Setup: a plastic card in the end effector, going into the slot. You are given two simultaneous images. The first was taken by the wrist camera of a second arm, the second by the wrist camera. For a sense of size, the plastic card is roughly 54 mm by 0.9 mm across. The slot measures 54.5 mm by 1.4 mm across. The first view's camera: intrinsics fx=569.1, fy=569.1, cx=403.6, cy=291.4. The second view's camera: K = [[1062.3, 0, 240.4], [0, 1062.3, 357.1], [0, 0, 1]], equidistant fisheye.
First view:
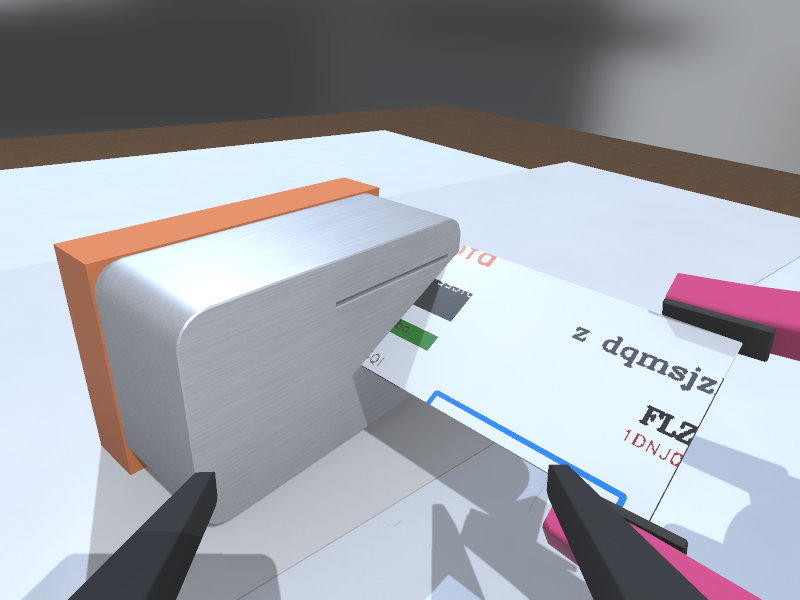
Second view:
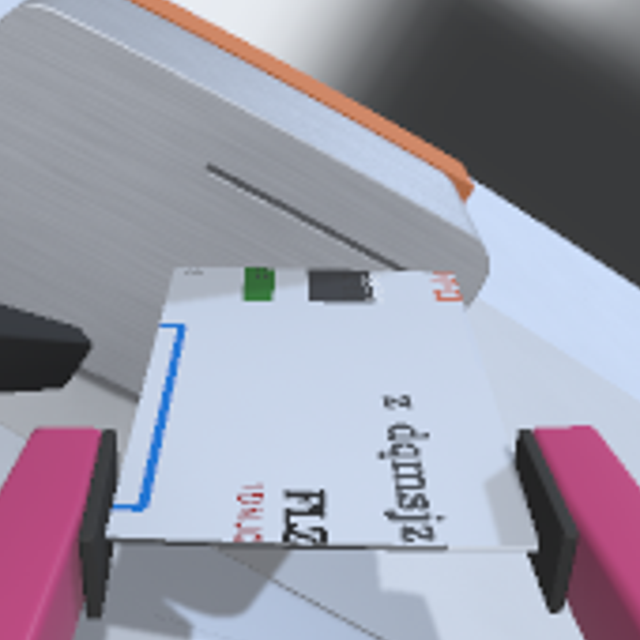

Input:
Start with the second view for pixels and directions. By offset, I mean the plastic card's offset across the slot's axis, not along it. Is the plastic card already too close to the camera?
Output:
No
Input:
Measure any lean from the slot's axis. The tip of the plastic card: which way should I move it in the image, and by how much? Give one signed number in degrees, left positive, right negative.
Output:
2°
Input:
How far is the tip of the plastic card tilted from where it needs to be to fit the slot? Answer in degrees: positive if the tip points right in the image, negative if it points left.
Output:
+2°
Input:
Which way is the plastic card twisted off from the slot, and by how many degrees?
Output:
Counterclockwise, 29°
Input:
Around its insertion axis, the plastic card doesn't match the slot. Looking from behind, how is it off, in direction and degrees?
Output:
Counter-clockwise by 29°
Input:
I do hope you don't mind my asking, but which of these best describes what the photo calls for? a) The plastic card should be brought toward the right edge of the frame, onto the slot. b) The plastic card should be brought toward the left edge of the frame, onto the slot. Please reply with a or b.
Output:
a
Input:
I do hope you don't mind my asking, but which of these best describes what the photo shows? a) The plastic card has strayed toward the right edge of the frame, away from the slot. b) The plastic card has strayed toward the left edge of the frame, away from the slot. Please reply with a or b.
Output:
b
